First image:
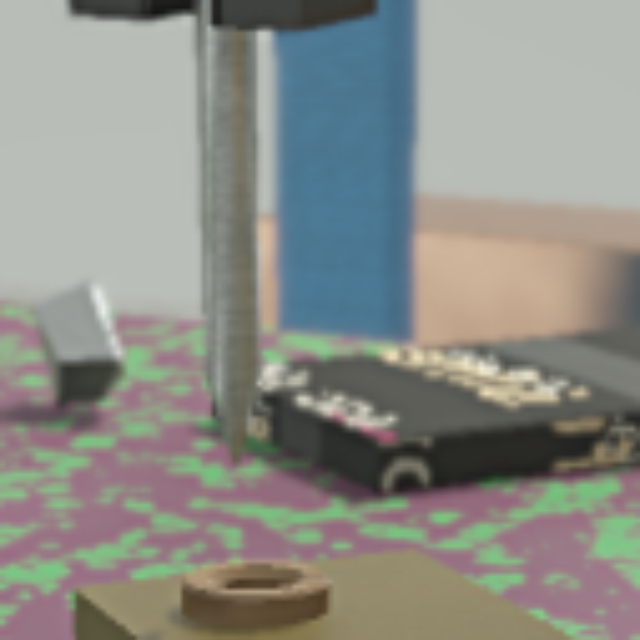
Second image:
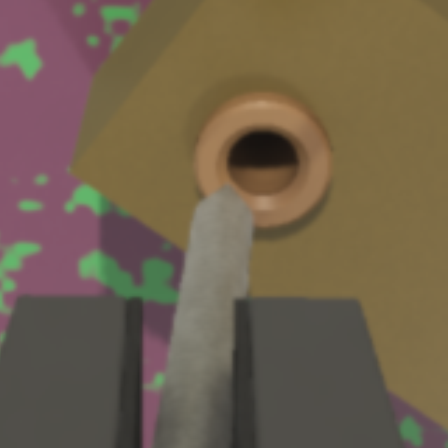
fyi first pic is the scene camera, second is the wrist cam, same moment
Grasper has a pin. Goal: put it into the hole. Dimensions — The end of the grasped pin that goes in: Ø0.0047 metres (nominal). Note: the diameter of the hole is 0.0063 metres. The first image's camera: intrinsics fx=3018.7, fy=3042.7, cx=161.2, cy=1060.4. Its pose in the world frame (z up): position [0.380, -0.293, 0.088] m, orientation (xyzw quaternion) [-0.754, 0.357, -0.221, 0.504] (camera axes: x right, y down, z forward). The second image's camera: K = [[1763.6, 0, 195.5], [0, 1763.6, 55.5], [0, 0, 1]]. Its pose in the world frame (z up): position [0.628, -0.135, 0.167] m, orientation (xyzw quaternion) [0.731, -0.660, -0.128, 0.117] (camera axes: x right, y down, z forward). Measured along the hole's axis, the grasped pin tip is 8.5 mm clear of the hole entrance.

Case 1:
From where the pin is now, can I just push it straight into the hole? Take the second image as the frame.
No. Tilt the pin's back end 2 degrees right and 2 degrees away from the camera, pivoting on its tip. Move the pin 3 mm right and 2 mm away from the camera. Then push it straight in.
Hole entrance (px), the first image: [255, 577]
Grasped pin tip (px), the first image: [236, 463]
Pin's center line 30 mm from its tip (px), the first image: [226, 70]
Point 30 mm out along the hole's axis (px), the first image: [249, 192]
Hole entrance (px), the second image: [262, 167]
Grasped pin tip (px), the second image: [227, 187]
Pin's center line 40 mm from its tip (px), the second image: [193, 436]
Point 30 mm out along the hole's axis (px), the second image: [264, 337]
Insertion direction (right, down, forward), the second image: [0.03, -0.34, 0.94]
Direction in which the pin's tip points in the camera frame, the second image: [0.07, -0.30, 0.95]
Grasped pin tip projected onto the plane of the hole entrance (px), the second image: [229, 146]
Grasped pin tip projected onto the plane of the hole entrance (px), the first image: [238, 567]
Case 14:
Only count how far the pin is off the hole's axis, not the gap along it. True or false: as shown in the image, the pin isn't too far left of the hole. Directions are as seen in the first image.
False
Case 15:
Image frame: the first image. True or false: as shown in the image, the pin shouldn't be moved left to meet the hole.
True
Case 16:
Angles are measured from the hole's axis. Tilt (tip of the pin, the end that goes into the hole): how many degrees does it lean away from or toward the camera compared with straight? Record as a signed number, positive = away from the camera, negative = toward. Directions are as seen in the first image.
-3°
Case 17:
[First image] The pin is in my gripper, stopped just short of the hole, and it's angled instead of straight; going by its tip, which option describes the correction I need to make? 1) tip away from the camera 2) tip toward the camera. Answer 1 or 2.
1
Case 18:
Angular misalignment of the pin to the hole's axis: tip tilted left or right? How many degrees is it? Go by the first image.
Right, 1 degree
